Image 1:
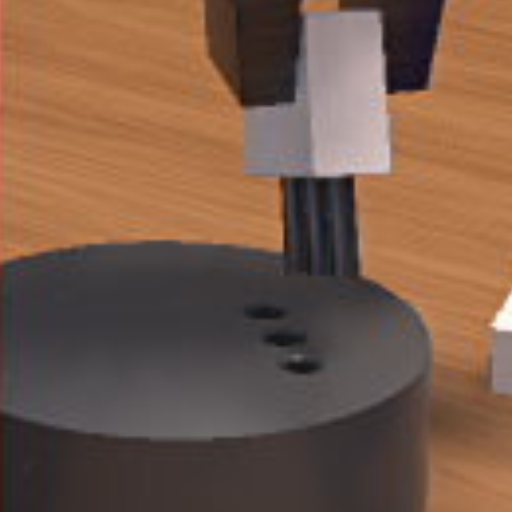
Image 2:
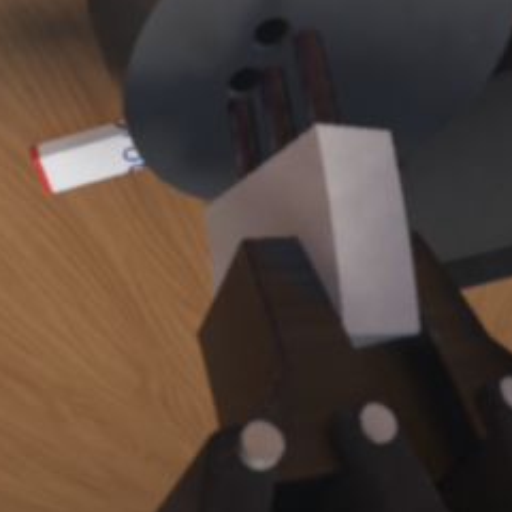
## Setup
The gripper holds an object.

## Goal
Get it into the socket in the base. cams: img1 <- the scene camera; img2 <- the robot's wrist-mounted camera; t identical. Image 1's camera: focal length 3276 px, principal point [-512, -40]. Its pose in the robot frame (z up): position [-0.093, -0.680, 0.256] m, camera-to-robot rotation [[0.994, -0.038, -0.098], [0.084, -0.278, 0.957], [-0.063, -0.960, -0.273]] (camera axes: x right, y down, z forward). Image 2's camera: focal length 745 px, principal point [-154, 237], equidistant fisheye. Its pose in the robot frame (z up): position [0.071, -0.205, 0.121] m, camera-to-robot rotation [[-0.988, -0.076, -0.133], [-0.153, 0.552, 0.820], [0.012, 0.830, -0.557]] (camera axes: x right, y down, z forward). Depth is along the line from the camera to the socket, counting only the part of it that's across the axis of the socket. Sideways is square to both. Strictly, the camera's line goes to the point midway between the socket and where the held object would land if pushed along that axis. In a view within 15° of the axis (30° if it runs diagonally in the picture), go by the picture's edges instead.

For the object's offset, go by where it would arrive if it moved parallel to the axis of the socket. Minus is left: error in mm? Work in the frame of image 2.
-3 mm
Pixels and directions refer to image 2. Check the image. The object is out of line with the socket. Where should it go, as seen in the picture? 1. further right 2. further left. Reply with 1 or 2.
1
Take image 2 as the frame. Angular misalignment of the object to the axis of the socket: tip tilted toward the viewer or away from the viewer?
Toward
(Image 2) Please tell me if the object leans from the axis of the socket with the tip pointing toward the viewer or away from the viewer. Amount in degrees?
13° toward
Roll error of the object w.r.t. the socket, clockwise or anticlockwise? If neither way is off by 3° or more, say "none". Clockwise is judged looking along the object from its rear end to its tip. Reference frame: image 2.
Anticlockwise
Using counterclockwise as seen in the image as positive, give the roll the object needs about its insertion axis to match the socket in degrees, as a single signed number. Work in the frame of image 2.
-4
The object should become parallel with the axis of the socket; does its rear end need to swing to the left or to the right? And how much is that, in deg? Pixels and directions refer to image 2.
15° right
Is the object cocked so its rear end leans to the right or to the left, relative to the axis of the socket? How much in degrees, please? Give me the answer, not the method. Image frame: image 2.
15° left
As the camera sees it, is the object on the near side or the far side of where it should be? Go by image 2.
the near side
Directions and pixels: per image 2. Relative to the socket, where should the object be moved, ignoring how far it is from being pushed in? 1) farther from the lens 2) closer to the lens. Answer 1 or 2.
1
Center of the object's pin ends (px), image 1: [322, 274]
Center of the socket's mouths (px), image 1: [283, 337]
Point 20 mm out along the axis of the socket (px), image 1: [283, 228]
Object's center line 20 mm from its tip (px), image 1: [314, 157]
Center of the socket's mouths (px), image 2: [272, 34]
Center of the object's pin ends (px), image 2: [270, 72]
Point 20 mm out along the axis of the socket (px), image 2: [316, 119]
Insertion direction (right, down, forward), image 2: [-0.01, -0.83, 0.56]
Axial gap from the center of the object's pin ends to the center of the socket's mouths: 12 mm
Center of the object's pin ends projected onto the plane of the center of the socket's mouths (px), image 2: [245, 24]
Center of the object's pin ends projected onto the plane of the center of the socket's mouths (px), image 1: [321, 337]
